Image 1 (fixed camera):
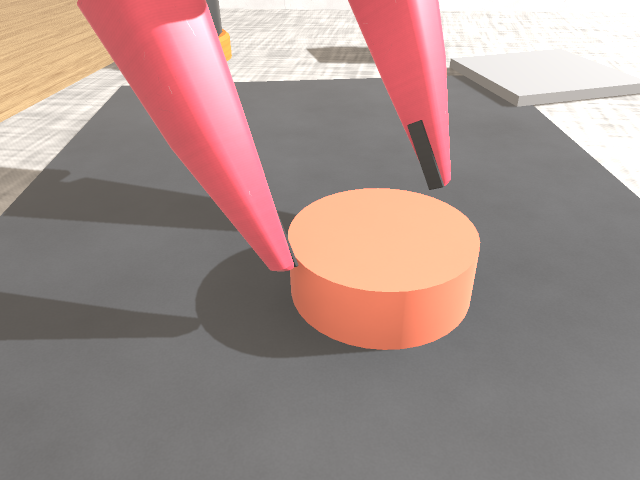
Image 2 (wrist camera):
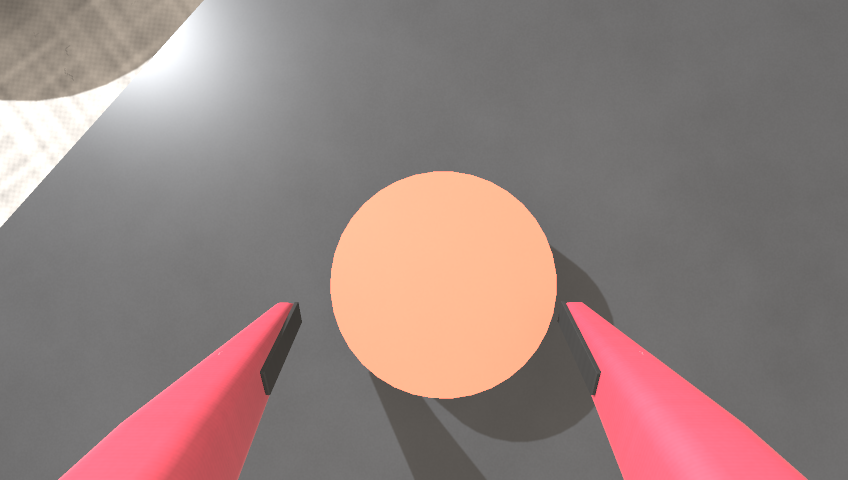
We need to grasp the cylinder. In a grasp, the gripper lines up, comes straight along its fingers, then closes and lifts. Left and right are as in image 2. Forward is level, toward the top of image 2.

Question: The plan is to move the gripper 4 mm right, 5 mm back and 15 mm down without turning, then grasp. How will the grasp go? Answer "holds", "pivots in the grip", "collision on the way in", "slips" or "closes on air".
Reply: holds

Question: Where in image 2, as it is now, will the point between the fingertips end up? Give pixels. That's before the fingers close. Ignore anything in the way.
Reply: (441, 320)
